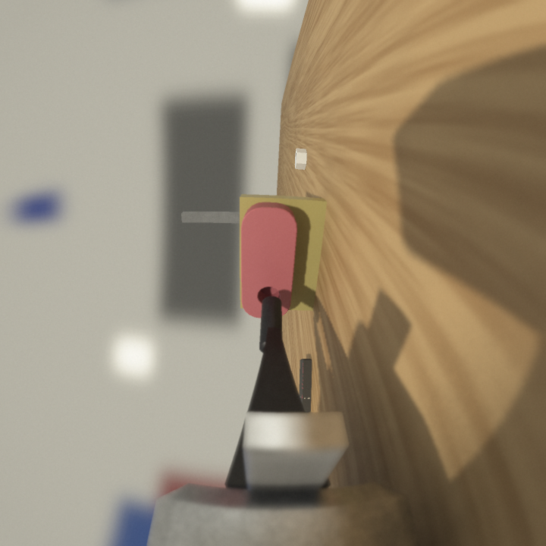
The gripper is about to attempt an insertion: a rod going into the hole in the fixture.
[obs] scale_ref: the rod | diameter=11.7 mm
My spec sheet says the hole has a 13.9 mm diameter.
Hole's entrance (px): (268, 296)
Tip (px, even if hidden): (271, 301)
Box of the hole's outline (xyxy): [257, 287, 279, 305]
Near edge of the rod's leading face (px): (271, 296)
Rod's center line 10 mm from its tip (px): (271, 313)
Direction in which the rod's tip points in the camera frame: [0.01, -0.60, 0.80]
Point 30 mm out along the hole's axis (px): (268, 326)
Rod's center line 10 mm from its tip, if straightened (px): (271, 311)
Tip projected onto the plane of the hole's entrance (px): (271, 293)
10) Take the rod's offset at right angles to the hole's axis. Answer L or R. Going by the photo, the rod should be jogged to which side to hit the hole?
L
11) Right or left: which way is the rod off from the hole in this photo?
It's off to the right.
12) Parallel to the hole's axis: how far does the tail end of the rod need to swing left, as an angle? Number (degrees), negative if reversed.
0
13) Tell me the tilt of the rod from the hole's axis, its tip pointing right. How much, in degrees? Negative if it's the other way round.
0
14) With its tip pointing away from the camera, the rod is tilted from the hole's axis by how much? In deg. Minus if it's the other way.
-10
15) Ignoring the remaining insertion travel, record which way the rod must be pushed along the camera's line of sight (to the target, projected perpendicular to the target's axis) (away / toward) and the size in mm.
Away, 2.5 mm
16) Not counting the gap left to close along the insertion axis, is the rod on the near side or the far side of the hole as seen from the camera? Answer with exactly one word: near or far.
near
